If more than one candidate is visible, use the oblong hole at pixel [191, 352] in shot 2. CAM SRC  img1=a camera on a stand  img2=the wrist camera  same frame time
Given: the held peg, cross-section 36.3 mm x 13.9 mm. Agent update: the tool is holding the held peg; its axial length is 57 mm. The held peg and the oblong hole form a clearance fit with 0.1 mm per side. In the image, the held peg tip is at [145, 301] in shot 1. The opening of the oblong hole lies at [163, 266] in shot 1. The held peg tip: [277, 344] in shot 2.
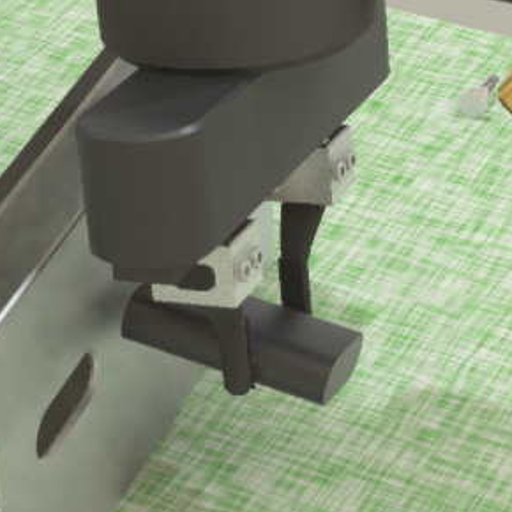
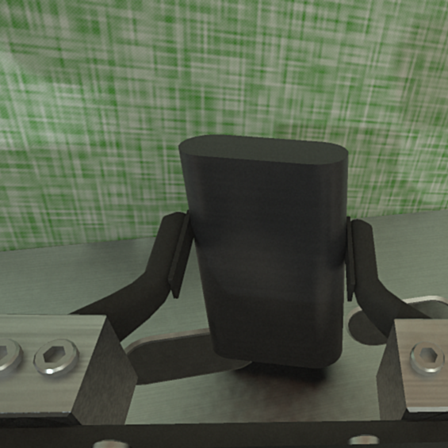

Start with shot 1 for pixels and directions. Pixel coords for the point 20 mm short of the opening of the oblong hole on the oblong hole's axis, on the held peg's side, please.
[231, 280]
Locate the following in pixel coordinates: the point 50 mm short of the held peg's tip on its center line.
[320, 361]
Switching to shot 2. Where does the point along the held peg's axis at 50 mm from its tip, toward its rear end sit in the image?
[265, 177]
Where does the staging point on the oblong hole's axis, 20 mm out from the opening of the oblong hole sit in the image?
[179, 304]
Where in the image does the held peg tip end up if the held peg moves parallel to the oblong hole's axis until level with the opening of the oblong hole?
[277, 355]
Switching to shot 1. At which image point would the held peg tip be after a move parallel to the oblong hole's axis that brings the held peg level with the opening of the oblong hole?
[129, 298]
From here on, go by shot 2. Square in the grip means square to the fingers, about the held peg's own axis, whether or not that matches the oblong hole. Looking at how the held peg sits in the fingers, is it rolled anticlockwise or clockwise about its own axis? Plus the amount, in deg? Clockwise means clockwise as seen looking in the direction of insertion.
clockwise, 11.4 degrees
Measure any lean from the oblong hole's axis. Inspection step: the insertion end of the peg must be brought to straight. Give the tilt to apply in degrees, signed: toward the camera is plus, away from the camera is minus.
-8.9°
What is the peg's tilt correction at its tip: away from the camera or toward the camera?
The tip needs 8.9° away from the camera.
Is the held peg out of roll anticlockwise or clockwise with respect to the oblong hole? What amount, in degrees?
clockwise, 21.6 degrees
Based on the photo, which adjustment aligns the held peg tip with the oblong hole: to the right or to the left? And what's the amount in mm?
left, 23 mm
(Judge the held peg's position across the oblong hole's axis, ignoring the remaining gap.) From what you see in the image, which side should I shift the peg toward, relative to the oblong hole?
The left
